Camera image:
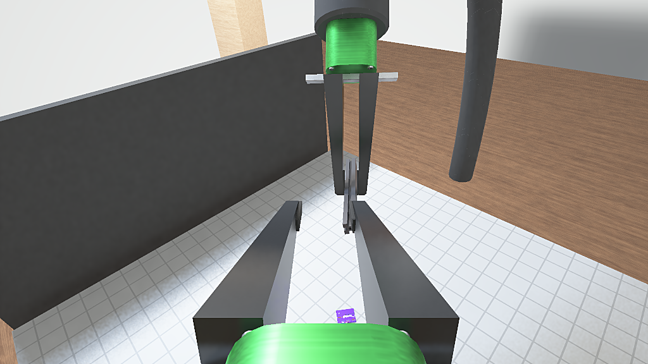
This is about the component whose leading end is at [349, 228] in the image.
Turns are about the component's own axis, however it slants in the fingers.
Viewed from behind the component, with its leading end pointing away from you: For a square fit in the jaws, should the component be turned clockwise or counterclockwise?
Counterclockwise
